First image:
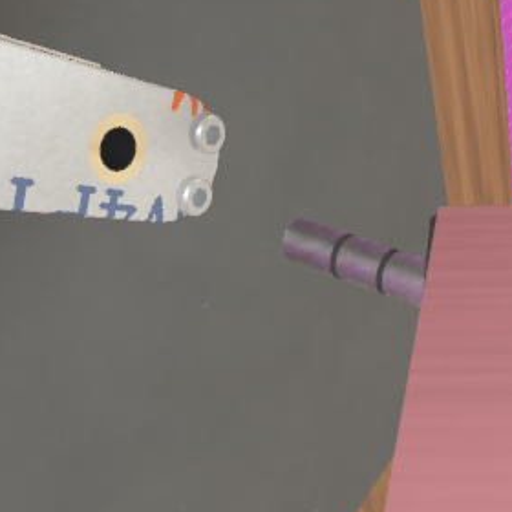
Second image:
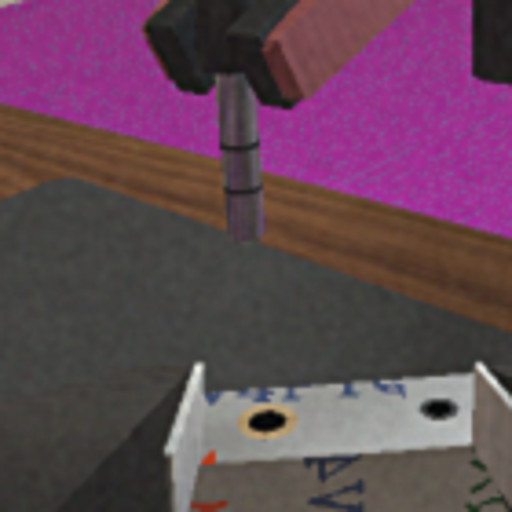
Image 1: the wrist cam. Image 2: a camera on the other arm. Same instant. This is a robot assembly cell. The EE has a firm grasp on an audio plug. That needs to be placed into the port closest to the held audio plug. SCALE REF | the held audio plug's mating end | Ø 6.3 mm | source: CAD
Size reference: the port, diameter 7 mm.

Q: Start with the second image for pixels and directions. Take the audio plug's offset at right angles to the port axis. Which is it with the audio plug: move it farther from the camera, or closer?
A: Move it closer to the camera, 3.9 mm.
